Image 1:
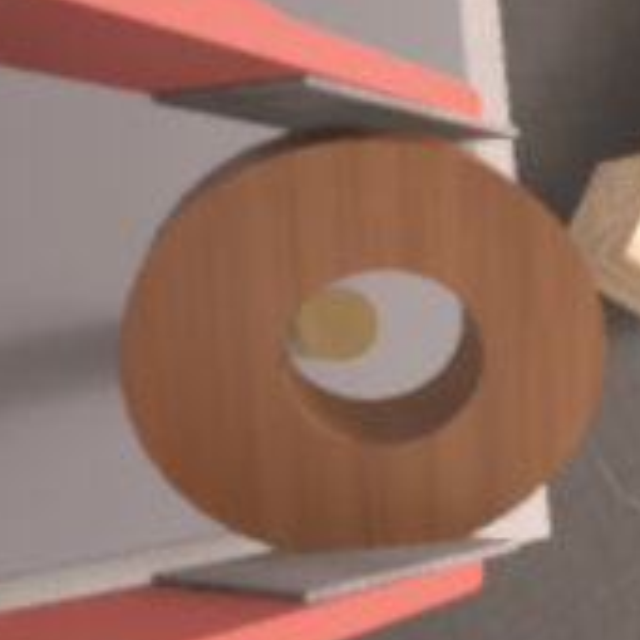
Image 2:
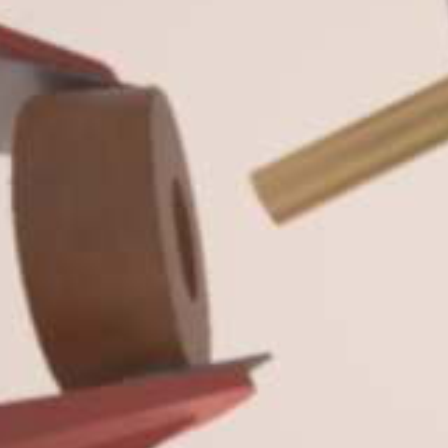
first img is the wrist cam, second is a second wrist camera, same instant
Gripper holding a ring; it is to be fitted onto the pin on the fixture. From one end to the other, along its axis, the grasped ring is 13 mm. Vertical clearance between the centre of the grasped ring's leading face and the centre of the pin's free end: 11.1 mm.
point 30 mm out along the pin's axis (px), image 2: (48, 306)
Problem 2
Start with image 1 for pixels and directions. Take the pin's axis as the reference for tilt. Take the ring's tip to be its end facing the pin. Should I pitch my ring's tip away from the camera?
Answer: No.
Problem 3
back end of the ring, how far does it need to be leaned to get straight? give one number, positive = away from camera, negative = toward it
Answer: +15°
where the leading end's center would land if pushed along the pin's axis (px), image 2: (264, 200)
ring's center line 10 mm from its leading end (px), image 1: (383, 349)
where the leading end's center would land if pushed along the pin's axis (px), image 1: (336, 322)
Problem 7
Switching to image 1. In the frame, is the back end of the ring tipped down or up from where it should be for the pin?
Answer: down
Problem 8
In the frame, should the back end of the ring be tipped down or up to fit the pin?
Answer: up
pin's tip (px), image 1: (340, 323)
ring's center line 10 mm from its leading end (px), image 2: (100, 250)
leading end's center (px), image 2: (185, 239)
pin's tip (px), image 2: (265, 199)
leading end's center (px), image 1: (374, 320)
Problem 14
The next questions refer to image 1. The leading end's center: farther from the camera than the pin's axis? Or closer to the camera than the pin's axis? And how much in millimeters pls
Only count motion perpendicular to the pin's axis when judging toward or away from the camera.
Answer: 0.4 mm closer
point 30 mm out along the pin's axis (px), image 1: (457, 320)
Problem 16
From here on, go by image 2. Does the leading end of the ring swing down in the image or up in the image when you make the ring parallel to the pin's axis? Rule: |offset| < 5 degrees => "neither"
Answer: up
